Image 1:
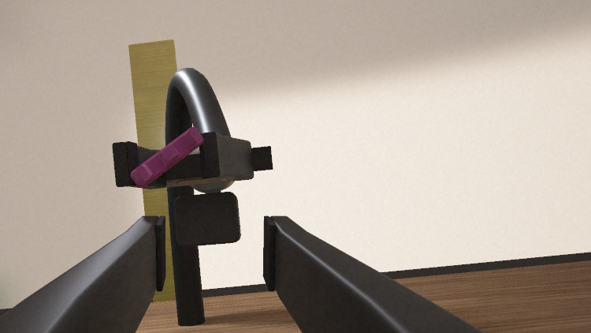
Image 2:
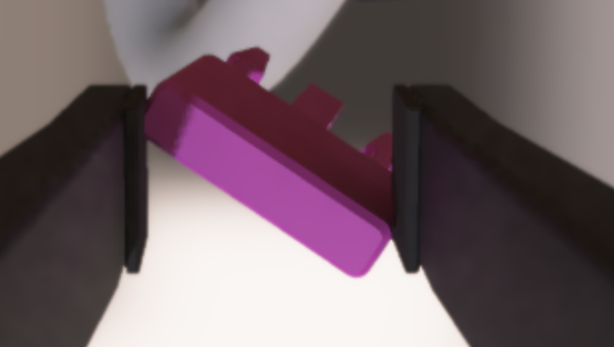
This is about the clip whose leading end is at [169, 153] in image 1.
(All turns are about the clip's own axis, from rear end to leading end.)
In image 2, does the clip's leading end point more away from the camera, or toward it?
away
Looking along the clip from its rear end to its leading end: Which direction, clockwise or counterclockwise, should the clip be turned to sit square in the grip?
counterclockwise
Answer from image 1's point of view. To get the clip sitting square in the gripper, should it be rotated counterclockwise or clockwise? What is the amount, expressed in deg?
clockwise, 31 degrees
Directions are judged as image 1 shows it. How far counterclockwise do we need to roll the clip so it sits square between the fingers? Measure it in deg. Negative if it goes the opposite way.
-31
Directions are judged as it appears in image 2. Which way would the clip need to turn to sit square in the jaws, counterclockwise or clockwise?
counterclockwise
